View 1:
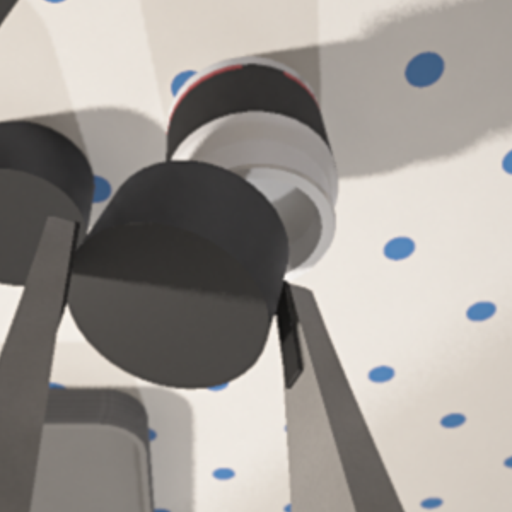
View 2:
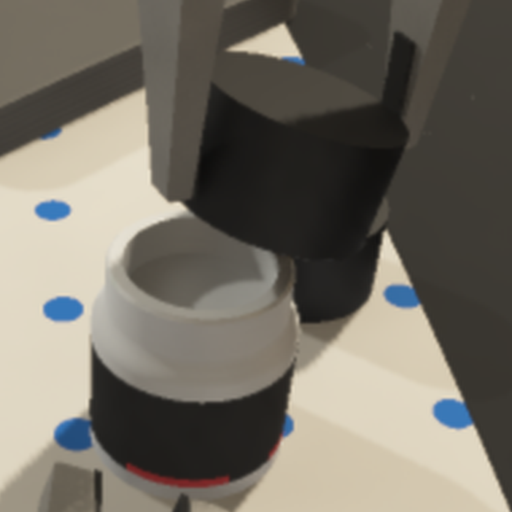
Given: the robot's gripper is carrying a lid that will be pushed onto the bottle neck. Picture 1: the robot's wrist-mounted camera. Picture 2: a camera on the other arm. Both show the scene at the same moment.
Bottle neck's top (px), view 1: (255, 232)
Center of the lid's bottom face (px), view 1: (195, 242)
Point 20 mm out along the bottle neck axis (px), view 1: (262, 295)
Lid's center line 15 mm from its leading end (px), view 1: (176, 285)
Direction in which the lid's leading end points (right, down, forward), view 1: [0.27, -0.57, 0.78]
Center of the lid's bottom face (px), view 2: (266, 205)
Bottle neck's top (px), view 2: (200, 261)
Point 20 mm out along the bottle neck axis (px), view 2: (208, 171)
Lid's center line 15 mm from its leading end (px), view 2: (292, 136)
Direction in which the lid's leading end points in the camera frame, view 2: [-0.27, 0.74, 0.61]
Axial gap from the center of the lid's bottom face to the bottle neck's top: 8.5 mm
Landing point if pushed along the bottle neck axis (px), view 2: (262, 241)
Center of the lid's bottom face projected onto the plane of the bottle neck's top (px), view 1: (195, 217)
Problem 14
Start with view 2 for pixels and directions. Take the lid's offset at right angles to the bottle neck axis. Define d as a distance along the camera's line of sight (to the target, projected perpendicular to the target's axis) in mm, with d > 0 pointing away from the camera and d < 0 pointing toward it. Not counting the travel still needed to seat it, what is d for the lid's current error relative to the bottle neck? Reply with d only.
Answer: 8.5
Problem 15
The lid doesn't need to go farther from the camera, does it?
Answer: No, it doesn't.
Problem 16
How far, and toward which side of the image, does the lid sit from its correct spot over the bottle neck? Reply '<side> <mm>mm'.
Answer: right 11.3mm
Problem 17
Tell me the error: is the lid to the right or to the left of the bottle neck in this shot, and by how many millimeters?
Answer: To the right, 11.3 millimeters
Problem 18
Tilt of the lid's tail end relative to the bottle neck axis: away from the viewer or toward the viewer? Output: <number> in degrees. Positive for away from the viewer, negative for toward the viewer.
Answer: 10
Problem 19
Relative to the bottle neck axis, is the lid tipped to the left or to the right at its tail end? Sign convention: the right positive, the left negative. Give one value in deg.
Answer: 13
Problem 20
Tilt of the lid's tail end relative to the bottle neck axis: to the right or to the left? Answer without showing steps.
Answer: Right
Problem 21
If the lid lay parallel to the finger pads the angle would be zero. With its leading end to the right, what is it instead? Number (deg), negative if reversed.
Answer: -16
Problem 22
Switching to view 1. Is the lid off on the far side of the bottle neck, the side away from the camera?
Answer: No
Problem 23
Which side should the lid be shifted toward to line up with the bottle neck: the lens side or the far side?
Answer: the far side
